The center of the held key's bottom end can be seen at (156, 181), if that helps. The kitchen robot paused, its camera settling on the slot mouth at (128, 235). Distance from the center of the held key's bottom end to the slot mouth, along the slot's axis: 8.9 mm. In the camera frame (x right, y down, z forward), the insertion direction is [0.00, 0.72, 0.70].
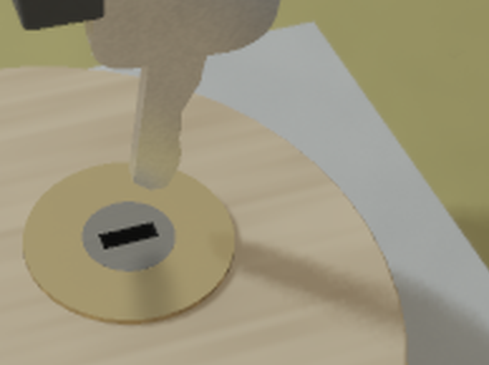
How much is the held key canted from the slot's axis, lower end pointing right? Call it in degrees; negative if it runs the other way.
-4
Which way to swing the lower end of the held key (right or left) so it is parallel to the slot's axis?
Right
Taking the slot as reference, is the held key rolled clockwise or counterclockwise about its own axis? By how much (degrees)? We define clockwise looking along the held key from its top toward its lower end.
2° clockwise
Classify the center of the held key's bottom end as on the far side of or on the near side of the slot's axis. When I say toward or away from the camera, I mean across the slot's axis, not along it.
Far side
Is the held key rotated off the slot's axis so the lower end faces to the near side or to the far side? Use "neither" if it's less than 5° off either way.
Far side
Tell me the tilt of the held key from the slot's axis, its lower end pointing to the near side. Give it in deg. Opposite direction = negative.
-11
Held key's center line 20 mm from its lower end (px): (169, 97)
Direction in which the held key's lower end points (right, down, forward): [-0.07, 0.57, 0.82]
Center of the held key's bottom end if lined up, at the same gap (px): (128, 194)
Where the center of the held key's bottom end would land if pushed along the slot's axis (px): (155, 223)
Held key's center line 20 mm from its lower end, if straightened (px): (157, 76)
